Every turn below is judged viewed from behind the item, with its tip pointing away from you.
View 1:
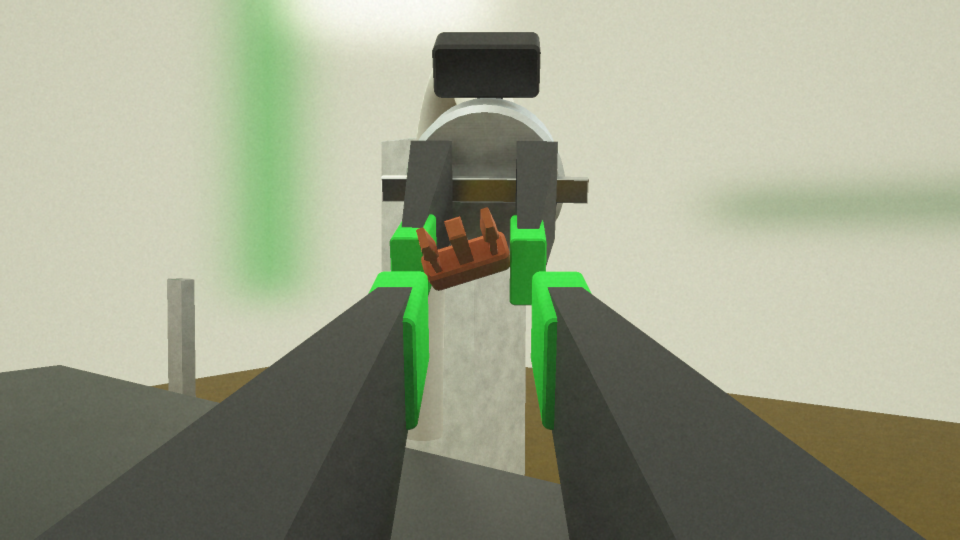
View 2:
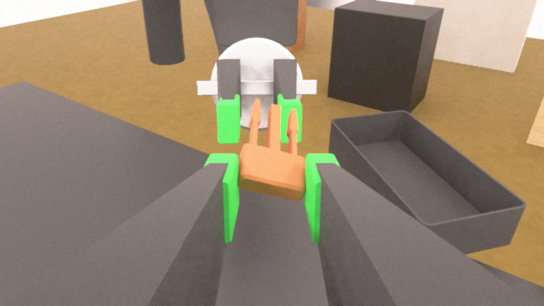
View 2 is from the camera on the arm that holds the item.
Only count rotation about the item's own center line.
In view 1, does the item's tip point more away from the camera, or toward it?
toward
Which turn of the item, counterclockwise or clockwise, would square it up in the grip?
counterclockwise
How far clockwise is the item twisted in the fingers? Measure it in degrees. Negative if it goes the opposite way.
18
